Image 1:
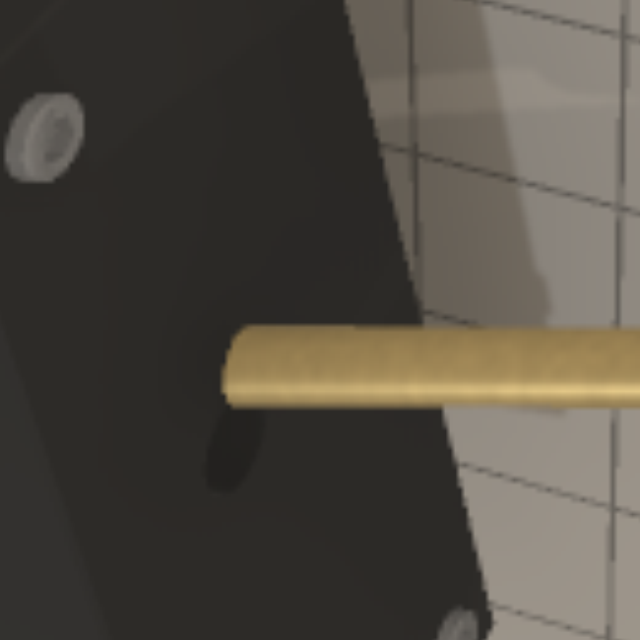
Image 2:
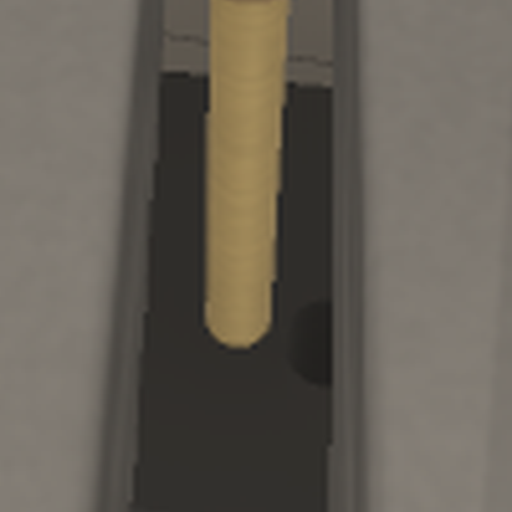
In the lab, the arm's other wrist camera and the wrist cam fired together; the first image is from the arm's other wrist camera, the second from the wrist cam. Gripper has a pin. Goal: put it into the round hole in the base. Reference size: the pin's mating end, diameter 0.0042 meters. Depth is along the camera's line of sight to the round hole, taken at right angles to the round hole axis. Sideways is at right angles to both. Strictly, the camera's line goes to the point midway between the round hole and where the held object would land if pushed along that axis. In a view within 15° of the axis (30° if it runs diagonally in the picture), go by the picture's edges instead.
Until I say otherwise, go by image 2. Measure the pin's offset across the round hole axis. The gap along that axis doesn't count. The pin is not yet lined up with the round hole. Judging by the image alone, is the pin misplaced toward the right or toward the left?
Toward the left
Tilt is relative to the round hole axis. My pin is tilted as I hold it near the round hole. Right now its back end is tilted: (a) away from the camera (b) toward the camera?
a
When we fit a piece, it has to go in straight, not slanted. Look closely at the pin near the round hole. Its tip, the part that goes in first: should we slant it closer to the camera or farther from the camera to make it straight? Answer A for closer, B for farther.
B
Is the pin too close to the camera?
No.
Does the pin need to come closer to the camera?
Yes.
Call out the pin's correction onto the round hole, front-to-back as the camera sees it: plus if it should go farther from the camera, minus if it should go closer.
-0.6 mm
